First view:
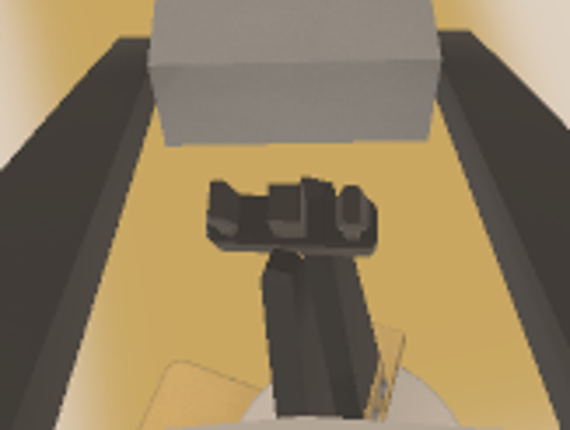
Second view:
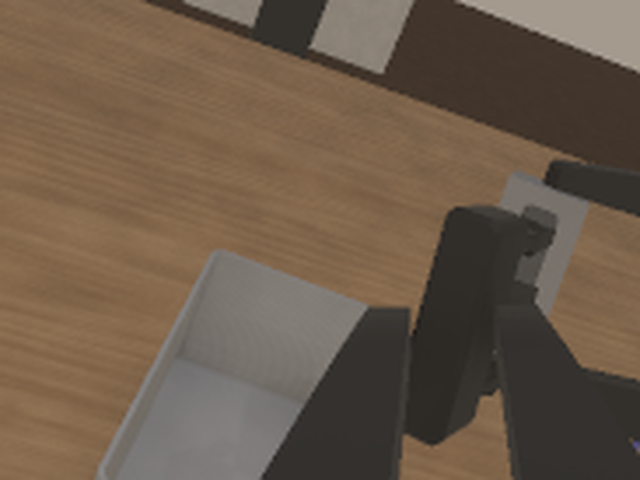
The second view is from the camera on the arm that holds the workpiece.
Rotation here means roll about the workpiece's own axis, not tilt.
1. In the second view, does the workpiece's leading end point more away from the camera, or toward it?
away
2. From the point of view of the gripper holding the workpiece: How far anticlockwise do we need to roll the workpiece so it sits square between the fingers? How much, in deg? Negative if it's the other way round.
+19
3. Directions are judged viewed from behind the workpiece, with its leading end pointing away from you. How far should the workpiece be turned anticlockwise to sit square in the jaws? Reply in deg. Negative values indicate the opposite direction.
+19
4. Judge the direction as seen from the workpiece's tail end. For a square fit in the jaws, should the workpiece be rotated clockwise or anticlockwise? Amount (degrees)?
anticlockwise, 19 degrees
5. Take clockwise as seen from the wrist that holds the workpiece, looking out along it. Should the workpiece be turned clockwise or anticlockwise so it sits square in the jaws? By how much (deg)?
anticlockwise, 19 degrees
